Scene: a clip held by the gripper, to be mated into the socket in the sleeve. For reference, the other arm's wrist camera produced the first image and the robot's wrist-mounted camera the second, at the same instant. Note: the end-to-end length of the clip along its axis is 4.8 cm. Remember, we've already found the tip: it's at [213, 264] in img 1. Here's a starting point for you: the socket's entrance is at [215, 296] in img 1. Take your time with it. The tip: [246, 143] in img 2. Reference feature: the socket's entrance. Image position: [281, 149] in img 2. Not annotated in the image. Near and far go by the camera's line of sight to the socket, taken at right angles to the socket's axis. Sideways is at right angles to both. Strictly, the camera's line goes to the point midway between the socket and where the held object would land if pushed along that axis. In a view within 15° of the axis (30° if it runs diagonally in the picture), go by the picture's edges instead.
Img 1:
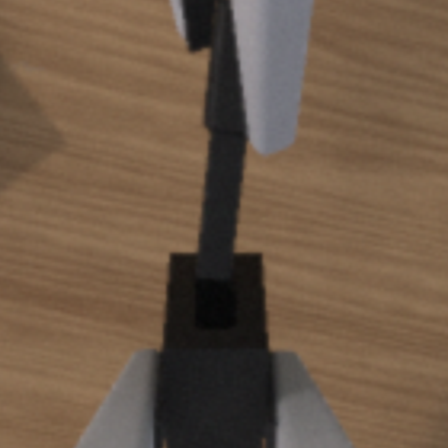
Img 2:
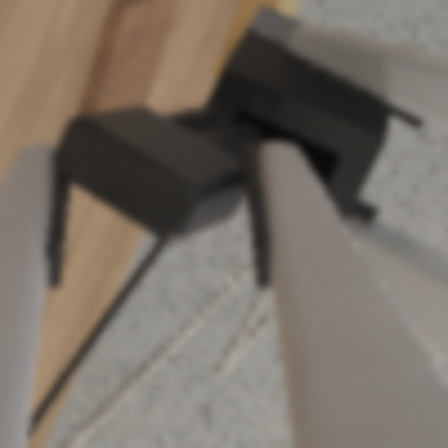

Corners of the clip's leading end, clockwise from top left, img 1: [197, 250], [229, 253], [230, 280], [195, 277]
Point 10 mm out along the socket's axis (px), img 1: [215, 251]
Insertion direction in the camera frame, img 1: [0.01, 0.82, 0.58]
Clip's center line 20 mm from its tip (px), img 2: [200, 156]
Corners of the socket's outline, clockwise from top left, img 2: [239, 106], [343, 154], [324, 192], [221, 144]
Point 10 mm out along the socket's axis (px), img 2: [274, 169]
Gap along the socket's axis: 3.2 mm
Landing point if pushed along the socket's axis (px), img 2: [249, 137]
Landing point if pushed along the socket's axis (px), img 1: [213, 279]
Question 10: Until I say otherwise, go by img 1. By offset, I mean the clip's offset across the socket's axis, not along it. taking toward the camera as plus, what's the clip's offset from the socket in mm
-5.7 mm
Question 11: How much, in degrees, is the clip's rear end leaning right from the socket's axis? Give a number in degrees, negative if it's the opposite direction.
+5.8
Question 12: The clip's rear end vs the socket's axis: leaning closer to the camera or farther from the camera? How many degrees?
15.8 degrees farther
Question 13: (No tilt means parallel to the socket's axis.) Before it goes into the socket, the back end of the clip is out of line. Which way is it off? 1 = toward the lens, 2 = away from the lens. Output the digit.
2
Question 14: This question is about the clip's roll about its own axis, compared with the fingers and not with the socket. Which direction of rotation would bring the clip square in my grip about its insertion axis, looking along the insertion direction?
Counterclockwise
